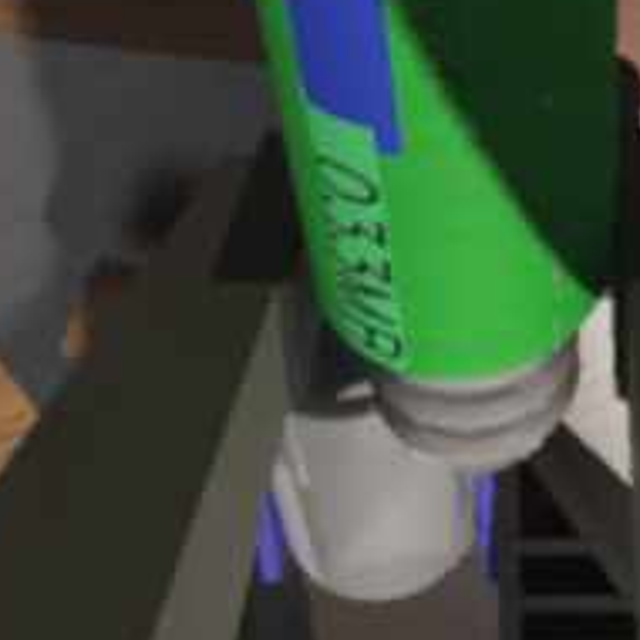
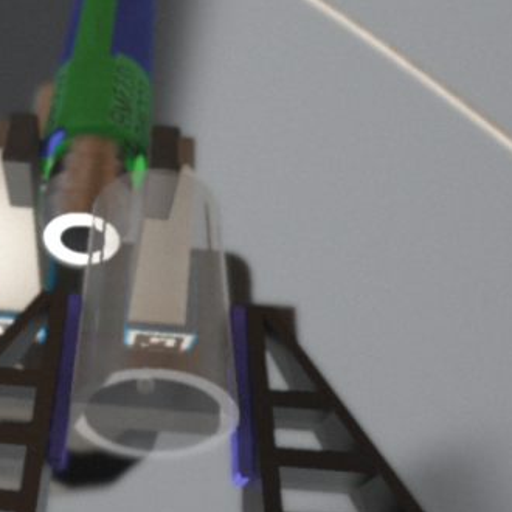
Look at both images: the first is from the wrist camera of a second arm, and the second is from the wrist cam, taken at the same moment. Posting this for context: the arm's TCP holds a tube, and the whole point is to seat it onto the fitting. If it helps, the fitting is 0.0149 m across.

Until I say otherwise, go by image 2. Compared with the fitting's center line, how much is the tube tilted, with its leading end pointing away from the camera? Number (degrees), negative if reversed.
2

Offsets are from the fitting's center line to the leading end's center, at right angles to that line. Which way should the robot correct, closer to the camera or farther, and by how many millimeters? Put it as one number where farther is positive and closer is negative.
+8.8 mm

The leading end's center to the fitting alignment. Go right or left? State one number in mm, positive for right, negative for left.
-10.9

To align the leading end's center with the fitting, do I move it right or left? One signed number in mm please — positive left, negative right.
10.9
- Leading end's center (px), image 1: [349, 309]
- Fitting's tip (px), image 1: [479, 398]
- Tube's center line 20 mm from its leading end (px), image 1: [374, 438]
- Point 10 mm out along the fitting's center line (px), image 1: [486, 470]
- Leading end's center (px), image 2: [156, 215]
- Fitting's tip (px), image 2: [82, 239]
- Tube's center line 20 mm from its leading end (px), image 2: [154, 332]
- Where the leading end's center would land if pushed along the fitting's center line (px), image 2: [156, 207]
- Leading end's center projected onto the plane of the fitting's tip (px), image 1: [347, 297]
